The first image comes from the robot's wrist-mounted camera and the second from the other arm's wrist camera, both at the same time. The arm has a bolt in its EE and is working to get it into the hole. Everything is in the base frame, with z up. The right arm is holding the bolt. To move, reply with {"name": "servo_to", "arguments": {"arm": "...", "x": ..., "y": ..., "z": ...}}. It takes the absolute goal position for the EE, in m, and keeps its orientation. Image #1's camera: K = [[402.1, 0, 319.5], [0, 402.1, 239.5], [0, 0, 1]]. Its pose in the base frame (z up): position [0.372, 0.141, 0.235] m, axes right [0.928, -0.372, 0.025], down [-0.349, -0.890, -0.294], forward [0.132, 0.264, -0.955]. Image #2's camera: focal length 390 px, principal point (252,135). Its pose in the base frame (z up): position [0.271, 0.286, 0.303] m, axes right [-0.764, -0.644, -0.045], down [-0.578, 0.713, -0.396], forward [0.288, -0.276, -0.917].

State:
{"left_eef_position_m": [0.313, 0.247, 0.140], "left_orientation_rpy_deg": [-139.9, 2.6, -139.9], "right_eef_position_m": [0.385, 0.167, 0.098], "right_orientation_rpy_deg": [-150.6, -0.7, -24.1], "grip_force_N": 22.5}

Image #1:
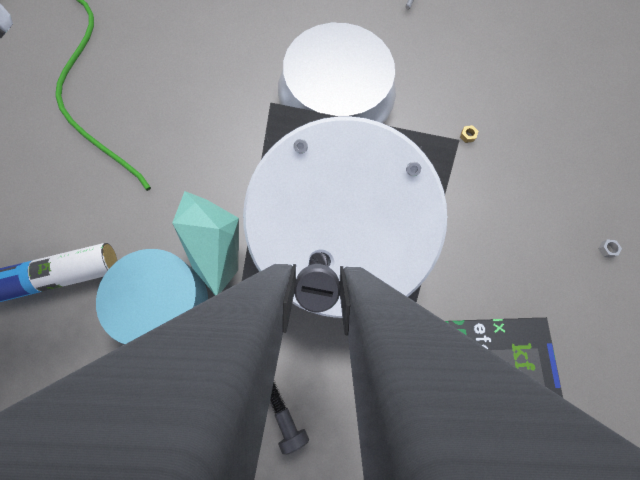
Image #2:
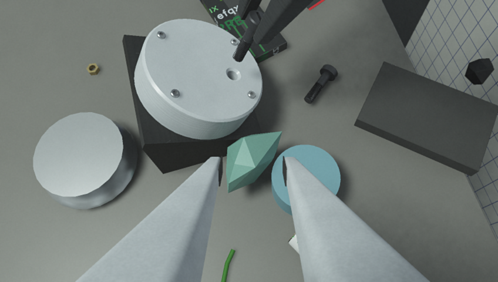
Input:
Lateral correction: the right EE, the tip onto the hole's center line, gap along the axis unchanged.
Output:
{"name": "servo_to", "arguments": {"arm": "right", "x": 0.383, "y": 0.162, "z": 0.095}}
